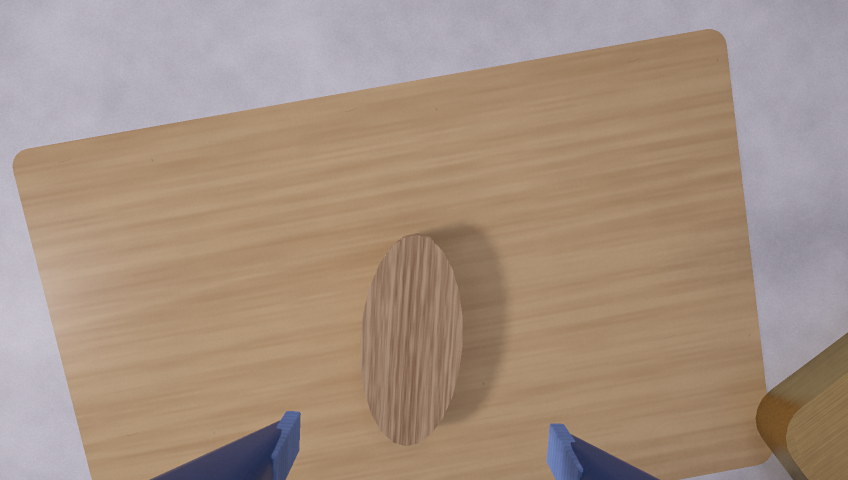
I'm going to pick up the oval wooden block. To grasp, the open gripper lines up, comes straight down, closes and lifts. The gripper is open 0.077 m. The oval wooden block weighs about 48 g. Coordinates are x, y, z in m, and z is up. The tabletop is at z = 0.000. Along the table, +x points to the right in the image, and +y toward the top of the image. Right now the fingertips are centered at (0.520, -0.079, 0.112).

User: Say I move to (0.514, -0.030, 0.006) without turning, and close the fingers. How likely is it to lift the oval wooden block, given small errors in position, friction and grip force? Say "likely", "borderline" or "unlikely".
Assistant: borderline

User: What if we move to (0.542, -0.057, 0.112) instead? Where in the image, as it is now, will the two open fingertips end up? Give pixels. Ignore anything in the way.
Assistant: (372, 359) and (620, 371)
